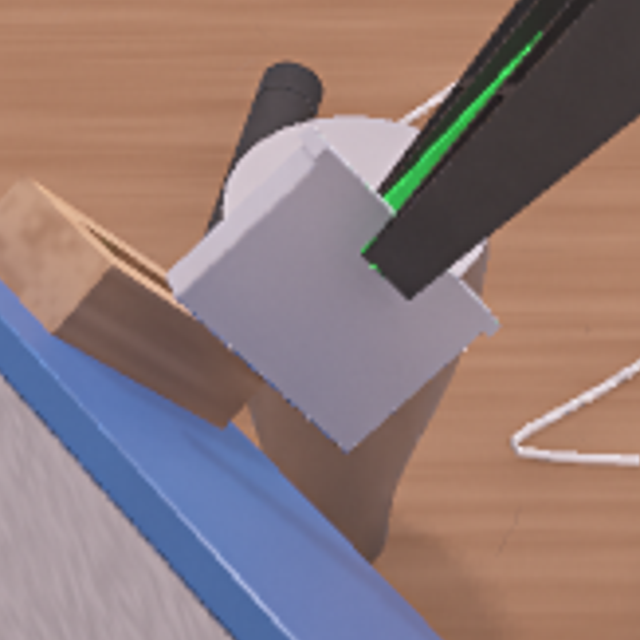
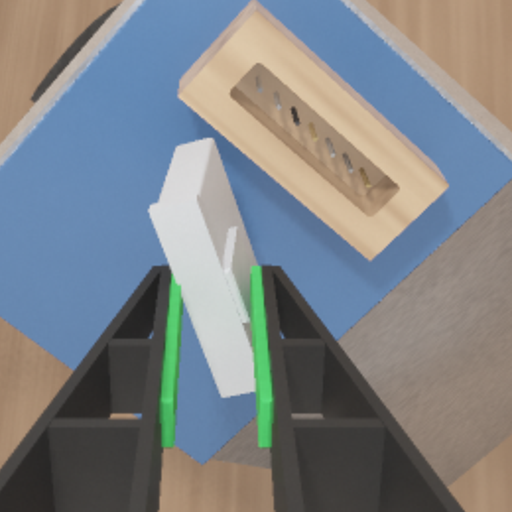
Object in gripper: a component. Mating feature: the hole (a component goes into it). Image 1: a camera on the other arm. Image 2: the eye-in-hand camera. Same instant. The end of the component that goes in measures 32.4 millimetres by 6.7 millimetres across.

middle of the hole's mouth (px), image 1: (157, 278)
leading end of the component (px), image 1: (257, 367)
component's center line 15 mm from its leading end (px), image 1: (348, 283)
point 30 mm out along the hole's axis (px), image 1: (312, 99)
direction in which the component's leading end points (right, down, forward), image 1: [-0.72, 0.66, 0.21]
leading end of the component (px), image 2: (224, 225)
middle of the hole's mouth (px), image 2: (316, 142)
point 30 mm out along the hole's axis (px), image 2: (337, 212)
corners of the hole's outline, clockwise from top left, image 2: (258, 60), (402, 188), (370, 219), (227, 93)
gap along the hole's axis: 1 mm
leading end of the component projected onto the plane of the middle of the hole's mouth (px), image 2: (223, 222)
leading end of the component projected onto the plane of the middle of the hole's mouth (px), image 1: (251, 374)

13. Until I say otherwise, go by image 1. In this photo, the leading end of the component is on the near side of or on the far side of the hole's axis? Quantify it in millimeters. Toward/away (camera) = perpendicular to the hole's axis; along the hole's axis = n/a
near side, 13 mm

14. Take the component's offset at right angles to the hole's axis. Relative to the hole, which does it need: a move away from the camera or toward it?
away

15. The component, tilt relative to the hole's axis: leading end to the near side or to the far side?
far side

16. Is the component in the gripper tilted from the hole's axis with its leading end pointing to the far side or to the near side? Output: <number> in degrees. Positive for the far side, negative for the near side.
5

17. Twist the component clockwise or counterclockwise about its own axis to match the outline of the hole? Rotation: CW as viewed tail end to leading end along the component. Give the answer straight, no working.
counterclockwise

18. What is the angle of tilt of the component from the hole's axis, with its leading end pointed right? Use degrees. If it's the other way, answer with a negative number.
-6

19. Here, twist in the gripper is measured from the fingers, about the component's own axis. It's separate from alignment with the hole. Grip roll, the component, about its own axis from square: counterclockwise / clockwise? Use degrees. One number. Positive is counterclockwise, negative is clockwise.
18
